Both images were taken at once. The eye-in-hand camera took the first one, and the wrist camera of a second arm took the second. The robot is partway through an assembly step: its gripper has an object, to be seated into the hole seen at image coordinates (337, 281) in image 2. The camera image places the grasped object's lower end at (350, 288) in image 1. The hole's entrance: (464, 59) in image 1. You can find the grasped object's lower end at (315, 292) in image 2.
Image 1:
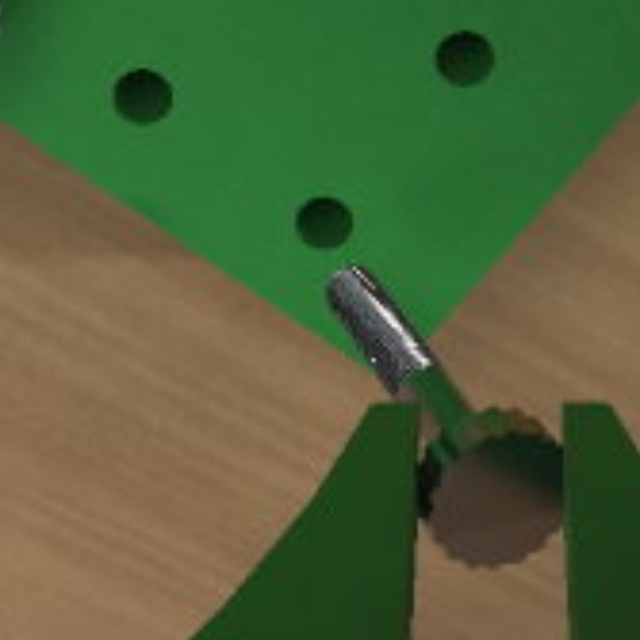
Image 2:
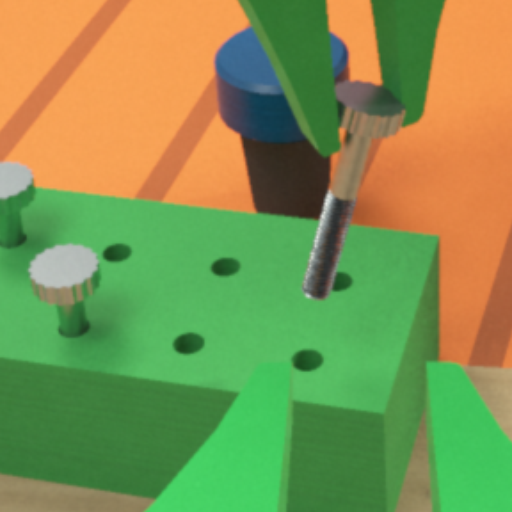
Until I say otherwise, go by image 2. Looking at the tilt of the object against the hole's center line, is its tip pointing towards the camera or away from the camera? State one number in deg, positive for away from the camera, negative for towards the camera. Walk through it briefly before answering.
If it were straight, the object would be seen about 50° from end-on
It's seen about 57° from end-on
Its rear end leans 57 - 50 = 7° away from the camera, so its tip points towards the camera
So: -7

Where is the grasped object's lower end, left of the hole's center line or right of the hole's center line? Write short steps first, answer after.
Tip at (315, 292), hole at (337, 281)
Gap along the axis ≈ 11.3 mm
Pushed straight in, it lands at (319, 355)
Its miss has a component of 22.5 px left
Scale that way ≈ 7.07 px/mm
Offset = 22.5 / 7.07 = 3.2 mm
So: Left

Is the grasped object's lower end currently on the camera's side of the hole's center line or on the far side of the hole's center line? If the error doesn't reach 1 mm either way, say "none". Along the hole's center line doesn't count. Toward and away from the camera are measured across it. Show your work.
Image 2: tip at (315, 292), hole at (337, 281)
Image 1: tip at (350, 288), hole at (464, 59)
Let g be the gap along the axis, d the offset away from image 2's camera, and s the offset to the right in image 2
s ≈ -3.2 mm
In image 2 it looks -1.3 mm out along the axis: 0.77 g + 0.64 d + 0.01 s = -1.3
In image 1 it looks 14.8 mm out along the axis: 0.36 g - 0.79 d + 0.5 s = 14.8
Solving: g = 11.3 mm, d = -15.6 mm
So: Camera's side
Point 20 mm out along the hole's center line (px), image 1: (483, 164)
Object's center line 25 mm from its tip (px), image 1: (474, 461)
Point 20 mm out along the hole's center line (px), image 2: (331, 169)
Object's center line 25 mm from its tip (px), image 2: (360, 131)
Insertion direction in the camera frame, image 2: [0.03, 0.85, 0.53]
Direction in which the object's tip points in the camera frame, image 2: [-0.24, 0.88, 0.41]
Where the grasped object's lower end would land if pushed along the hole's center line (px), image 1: (347, 222)

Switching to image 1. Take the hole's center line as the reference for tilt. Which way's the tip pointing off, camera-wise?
Toward the camera.

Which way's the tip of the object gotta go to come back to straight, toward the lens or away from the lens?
Away
